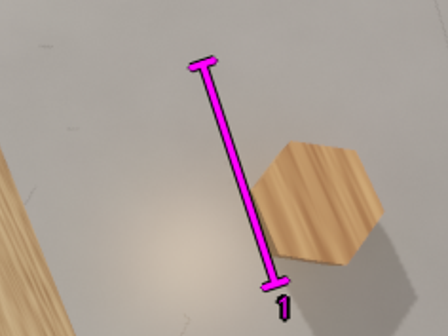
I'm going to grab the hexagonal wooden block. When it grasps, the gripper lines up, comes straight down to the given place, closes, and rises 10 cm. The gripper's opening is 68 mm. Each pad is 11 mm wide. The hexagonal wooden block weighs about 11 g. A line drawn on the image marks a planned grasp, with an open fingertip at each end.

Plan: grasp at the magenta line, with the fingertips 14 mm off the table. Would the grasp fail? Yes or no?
Yes
